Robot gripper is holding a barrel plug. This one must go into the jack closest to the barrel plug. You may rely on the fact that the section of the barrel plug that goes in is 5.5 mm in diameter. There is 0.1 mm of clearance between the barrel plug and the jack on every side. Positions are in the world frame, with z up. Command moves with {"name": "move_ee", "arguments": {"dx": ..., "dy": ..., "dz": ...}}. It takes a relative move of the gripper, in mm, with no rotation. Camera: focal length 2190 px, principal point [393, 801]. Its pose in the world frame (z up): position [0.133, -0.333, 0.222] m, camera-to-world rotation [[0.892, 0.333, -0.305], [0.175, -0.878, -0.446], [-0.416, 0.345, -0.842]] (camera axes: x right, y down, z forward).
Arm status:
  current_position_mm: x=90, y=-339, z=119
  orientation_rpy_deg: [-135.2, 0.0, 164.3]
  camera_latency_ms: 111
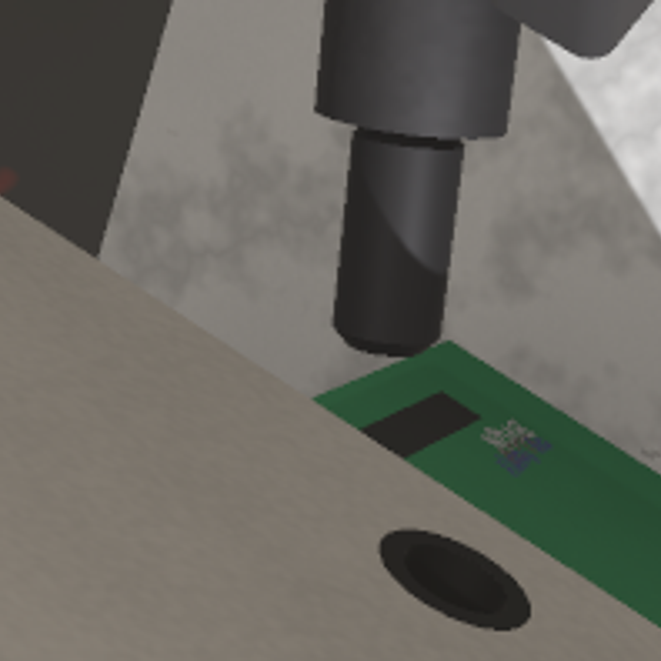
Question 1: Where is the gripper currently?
x=90, y=-339, z=119
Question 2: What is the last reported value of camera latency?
111 ms
